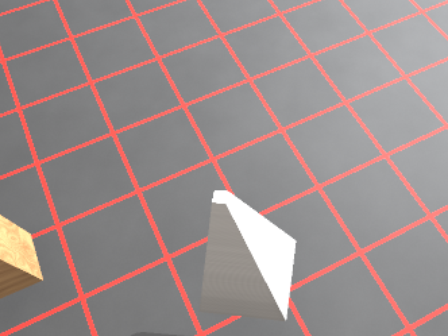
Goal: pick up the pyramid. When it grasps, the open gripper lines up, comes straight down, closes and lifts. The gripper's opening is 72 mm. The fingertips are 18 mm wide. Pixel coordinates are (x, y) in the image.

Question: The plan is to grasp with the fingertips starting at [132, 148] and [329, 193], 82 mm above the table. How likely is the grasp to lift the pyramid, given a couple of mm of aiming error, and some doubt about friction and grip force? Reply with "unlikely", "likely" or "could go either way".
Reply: unlikely
